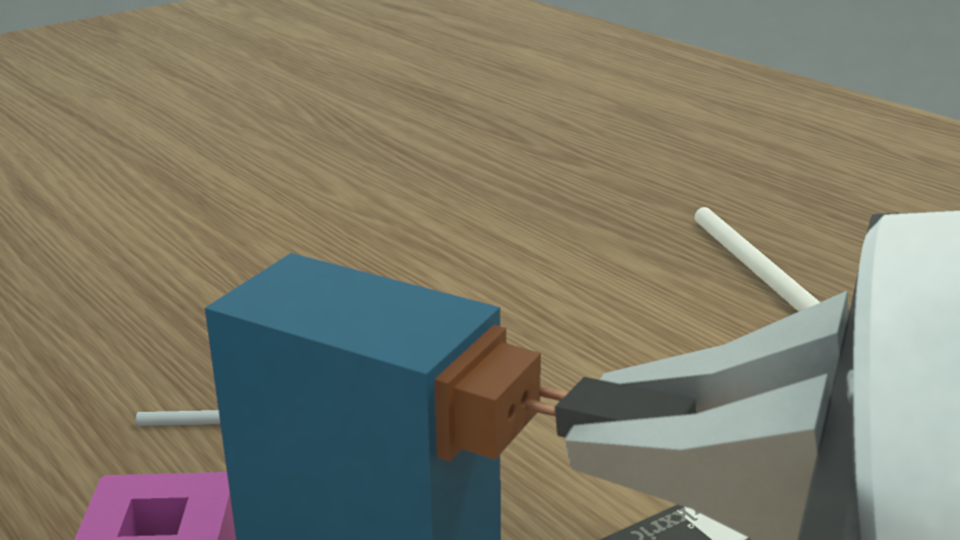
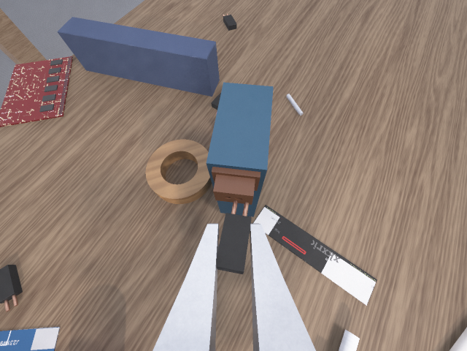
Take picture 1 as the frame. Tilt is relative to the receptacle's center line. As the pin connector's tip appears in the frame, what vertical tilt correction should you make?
Tip tilted up
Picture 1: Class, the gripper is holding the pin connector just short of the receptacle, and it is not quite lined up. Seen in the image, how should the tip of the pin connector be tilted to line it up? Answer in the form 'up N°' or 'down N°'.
up 4°
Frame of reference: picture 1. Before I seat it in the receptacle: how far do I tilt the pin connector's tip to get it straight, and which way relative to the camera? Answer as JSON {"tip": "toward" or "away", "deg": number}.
{"tip": "toward", "deg": 6}
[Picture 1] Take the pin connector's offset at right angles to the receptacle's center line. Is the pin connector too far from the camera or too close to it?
Too far from the camera, by 3.1 mm.
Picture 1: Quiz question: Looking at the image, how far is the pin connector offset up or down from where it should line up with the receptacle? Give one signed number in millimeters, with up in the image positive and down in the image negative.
+2.1 mm
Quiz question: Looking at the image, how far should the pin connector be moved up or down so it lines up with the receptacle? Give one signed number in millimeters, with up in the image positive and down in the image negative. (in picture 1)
-2.1 mm
